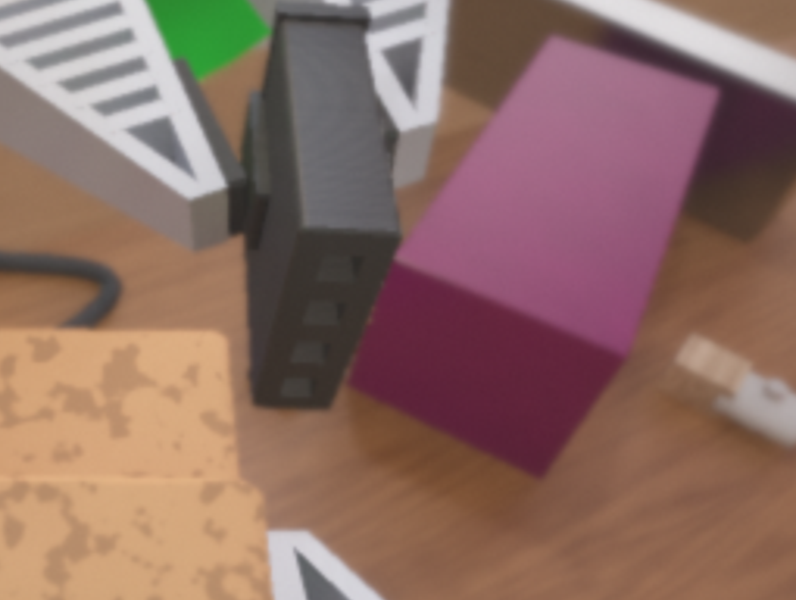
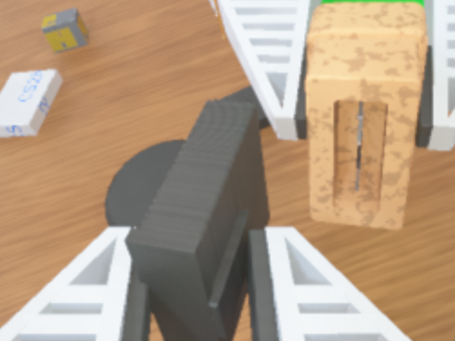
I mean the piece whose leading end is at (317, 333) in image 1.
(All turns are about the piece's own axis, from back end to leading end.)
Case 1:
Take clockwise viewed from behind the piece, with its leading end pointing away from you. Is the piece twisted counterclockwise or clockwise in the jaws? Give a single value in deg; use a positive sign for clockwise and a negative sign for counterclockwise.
-10

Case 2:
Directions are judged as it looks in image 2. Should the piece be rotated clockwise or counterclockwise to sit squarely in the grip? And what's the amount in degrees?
10° clockwise

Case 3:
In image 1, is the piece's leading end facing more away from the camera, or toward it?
Toward
